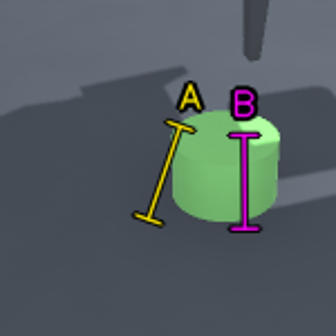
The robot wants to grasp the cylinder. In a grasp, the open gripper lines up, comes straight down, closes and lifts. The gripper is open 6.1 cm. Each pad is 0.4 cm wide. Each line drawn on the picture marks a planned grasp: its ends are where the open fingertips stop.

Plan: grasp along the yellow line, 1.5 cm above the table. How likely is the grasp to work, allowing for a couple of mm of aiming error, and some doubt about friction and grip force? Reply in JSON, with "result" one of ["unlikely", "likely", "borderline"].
{"result": "unlikely"}
